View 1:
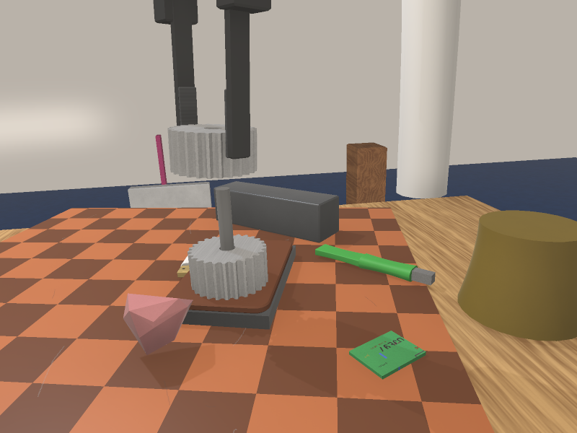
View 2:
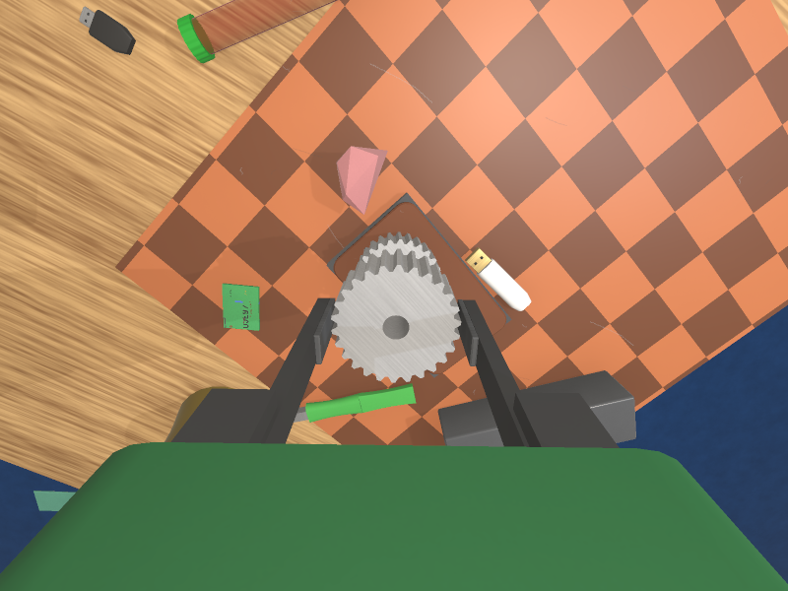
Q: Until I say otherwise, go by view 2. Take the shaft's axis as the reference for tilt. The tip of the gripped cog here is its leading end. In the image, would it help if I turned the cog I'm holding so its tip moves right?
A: No
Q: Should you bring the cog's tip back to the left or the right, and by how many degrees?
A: The left, 2°
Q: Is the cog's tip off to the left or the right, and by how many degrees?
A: The right, 2°
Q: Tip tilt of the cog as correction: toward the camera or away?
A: As correction, the tip should be tilted 2° away from the camera.
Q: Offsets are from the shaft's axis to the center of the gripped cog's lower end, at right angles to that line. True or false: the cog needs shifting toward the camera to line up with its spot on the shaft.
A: False
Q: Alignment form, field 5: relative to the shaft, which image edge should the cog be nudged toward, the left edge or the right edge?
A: Right edge
